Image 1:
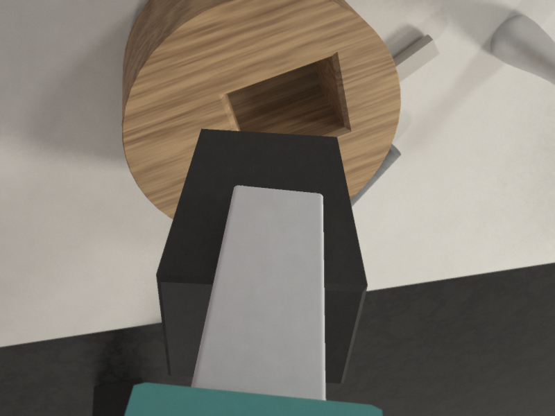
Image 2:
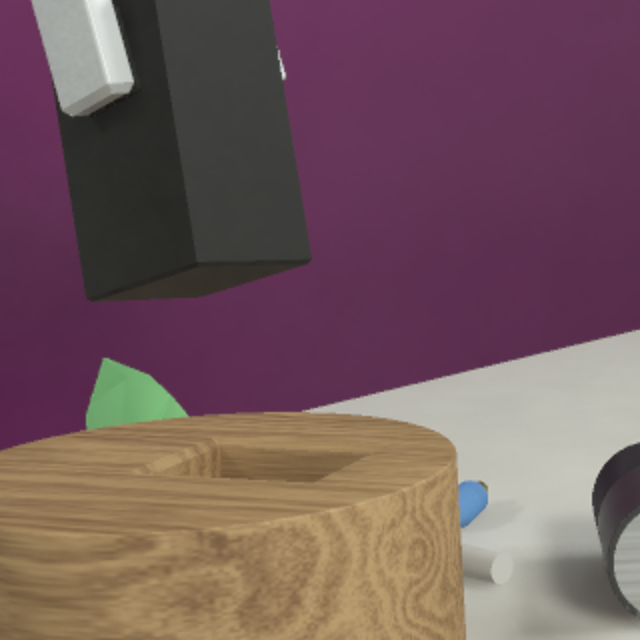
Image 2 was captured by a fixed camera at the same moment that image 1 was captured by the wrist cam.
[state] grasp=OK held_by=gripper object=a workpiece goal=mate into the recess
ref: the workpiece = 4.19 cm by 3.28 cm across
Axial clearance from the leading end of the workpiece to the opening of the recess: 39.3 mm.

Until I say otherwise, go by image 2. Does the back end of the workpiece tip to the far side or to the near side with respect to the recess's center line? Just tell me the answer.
Far side
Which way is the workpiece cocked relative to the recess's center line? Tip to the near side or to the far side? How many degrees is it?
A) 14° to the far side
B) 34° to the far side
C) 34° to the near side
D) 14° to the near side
D
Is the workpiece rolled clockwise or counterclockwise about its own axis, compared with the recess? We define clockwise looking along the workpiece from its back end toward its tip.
Clockwise
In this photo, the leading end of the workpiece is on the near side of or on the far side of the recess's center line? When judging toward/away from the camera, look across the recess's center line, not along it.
Far side
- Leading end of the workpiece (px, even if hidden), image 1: (266, 176)
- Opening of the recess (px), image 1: (289, 114)
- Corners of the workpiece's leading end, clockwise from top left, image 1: (205, 130), (333, 138), (321, 216), (207, 210)
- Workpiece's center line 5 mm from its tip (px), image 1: (266, 184)
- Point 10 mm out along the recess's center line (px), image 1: (296, 127)
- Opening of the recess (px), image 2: (261, 458)
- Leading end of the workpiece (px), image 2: (199, 283)
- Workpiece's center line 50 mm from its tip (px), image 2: (165, 72)
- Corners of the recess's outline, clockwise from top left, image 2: (138, 471), (219, 438), (379, 445), (309, 480)
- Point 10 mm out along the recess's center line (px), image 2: (258, 415)
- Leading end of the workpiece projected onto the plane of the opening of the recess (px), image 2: (212, 448)
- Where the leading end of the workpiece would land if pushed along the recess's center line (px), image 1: (245, 115)
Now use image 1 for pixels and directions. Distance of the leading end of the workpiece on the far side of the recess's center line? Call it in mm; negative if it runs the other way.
-7.7
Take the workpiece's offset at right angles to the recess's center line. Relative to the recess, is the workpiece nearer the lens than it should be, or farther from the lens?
Nearer
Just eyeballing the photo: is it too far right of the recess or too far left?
It's too far left.
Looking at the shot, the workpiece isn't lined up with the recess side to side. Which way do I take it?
Right
